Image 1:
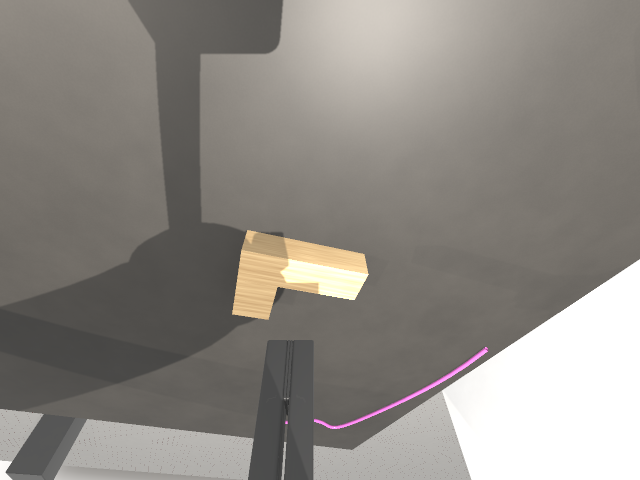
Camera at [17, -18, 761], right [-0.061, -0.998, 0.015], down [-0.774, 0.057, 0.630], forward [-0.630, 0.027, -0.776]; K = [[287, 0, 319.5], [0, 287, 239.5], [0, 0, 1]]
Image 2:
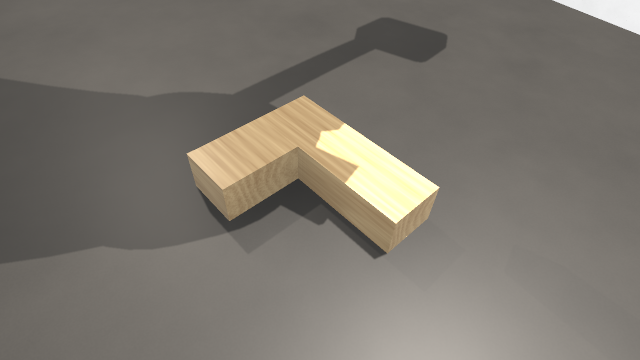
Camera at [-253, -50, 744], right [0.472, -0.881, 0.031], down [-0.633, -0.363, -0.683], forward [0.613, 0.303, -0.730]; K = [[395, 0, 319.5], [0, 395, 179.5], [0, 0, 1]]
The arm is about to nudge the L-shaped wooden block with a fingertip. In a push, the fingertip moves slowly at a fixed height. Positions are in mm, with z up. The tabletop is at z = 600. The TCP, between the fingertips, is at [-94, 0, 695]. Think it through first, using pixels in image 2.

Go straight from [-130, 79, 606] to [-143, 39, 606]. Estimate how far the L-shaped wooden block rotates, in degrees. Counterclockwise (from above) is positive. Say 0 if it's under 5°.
Center of mass: [311, 166]
Path: [210, 123] to [256, 163]
Looking along the push, its line passes 16 mm right of the center of mass.
Pushing on the right turns it counterclockwise.
Answer: 14
